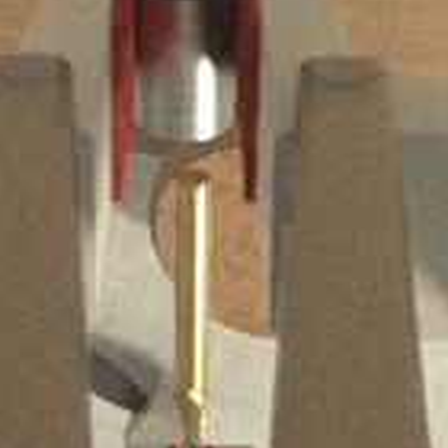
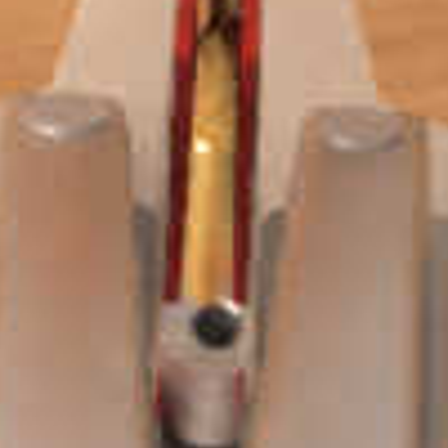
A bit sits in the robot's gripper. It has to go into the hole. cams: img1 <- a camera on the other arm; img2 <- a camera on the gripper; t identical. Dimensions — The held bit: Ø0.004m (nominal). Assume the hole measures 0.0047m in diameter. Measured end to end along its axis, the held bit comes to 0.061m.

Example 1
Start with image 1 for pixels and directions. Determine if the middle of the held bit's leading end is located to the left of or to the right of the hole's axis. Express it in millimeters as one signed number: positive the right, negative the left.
+1.1
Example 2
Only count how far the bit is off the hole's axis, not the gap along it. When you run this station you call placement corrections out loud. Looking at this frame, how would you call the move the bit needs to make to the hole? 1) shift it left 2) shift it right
1
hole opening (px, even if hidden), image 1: (184, 115)
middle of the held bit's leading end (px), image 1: (193, 176)
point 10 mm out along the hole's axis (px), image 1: (183, 196)
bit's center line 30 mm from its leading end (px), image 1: (190, 401)
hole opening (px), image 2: (216, 324)
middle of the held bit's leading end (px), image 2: (207, 287)
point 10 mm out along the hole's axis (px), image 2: (219, 274)
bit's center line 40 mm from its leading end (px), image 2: (218, 43)
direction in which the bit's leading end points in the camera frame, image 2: [-0.02, 0.64, 0.77]
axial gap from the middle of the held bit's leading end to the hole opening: 7.4 mm
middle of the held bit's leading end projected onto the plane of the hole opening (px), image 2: (205, 324)
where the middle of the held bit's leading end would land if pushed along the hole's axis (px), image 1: (194, 116)
